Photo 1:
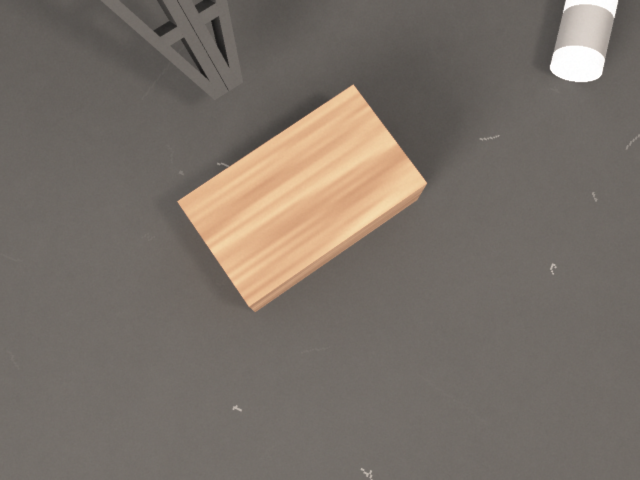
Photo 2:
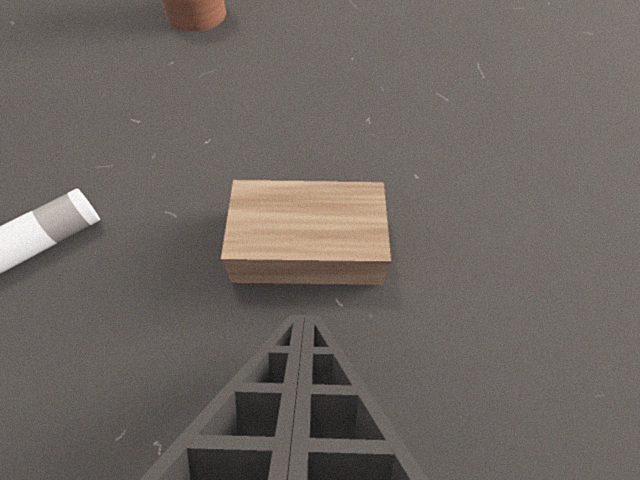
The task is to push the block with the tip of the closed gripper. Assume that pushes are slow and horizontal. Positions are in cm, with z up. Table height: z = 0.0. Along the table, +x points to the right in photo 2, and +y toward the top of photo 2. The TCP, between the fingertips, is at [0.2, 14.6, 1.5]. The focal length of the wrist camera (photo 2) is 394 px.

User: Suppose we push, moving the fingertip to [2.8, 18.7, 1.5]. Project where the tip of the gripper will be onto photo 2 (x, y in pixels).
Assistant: [369, 229]

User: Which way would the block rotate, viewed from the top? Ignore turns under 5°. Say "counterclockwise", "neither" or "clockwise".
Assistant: counterclockwise
